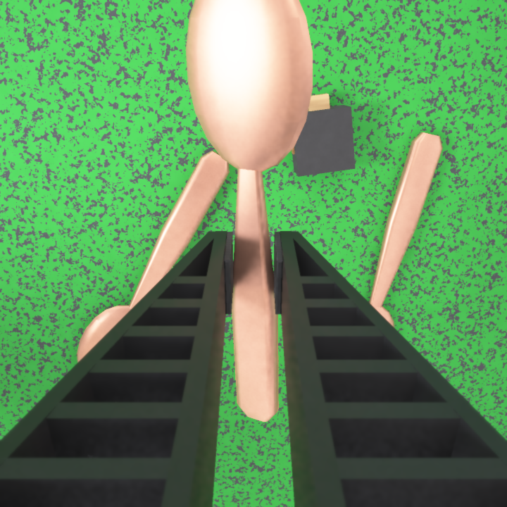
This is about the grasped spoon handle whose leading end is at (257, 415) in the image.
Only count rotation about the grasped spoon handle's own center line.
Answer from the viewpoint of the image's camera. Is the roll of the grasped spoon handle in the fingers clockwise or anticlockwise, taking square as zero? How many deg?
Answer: Clockwise, 24°
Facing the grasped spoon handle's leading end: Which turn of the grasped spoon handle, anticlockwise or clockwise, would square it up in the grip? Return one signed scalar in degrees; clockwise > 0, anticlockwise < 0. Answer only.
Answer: 24
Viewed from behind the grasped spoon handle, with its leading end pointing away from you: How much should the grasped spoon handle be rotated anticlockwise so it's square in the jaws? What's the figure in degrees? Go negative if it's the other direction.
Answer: 24
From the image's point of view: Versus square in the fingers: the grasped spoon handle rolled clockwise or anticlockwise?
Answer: Clockwise
